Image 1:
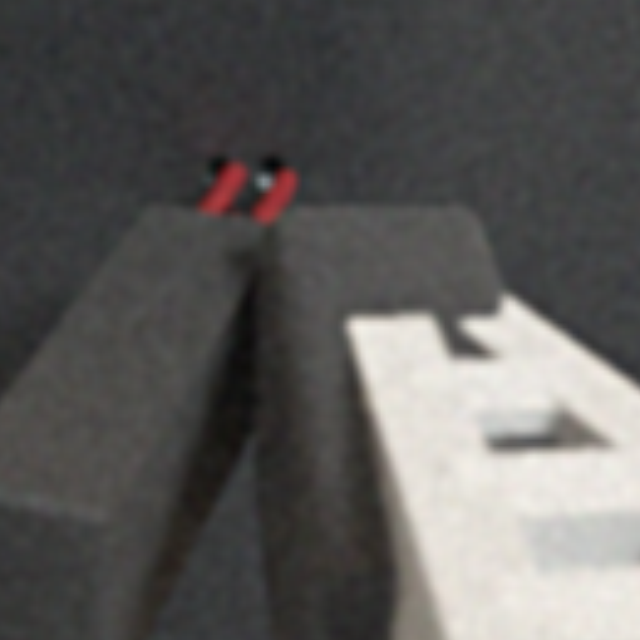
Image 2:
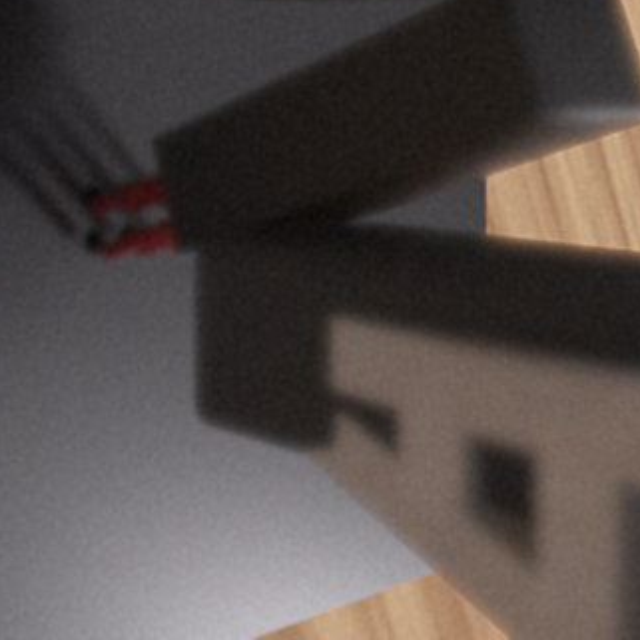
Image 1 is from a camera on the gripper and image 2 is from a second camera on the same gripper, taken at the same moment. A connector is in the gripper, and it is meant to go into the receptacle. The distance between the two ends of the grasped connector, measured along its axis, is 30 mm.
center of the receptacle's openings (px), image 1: (244, 216)
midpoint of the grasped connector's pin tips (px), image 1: (258, 224)
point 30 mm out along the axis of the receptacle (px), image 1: (297, 618)
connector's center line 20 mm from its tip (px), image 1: (123, 444)
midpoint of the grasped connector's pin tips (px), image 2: (137, 226)
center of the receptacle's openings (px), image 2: (128, 214)
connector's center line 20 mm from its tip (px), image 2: (397, 122)
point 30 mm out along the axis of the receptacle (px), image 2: (592, 274)
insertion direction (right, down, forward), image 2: [-0.60, 0.00, 0.80]
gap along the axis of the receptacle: 1 mm
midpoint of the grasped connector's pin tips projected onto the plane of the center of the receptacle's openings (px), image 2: (128, 225)
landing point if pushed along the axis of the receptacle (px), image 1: (257, 216)
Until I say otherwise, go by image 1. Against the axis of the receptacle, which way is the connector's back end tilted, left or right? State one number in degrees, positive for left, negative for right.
19
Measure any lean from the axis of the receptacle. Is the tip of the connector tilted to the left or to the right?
The tip is tilted to the right.
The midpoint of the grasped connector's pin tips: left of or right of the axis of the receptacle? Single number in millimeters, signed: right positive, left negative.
1
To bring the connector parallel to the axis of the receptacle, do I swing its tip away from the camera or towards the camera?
towards
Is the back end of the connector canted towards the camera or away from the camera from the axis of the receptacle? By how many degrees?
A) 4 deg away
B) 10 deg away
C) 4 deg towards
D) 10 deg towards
C
